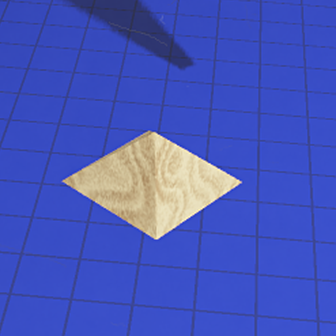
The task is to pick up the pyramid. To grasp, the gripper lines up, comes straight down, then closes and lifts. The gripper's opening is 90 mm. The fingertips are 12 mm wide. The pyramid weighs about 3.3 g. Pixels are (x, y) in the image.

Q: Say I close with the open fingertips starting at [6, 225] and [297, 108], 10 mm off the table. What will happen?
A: It slips out of the fingers as they lift.
